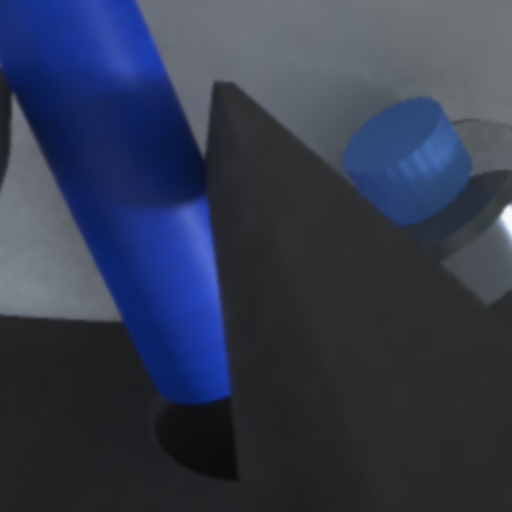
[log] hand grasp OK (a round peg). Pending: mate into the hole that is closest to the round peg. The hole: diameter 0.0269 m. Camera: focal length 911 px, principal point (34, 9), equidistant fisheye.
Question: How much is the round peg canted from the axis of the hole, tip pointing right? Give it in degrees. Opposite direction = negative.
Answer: 26

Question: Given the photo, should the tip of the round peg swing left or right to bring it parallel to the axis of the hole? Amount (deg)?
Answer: 26° left

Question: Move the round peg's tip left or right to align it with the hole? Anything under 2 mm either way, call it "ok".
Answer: Right

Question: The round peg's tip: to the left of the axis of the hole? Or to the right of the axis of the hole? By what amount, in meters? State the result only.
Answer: 0.0050 m left

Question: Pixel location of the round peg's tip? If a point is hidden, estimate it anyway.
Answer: (215, 358)

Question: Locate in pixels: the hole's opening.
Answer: (233, 424)

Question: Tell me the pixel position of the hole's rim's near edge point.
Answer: (225, 473)

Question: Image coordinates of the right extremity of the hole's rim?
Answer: (310, 434)

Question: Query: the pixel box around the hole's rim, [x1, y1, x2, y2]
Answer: [156, 379, 310, 474]

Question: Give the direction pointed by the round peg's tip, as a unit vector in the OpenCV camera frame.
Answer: [0.41, 0.89, 0.17]

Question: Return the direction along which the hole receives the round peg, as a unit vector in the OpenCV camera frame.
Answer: [-0.04, 0.97, 0.23]

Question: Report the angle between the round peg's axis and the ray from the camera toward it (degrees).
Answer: 55

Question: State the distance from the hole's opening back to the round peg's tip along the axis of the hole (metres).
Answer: 0.0139

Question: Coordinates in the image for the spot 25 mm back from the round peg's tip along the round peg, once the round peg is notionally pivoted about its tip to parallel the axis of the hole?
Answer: (235, 223)

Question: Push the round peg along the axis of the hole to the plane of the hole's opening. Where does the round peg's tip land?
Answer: (204, 424)
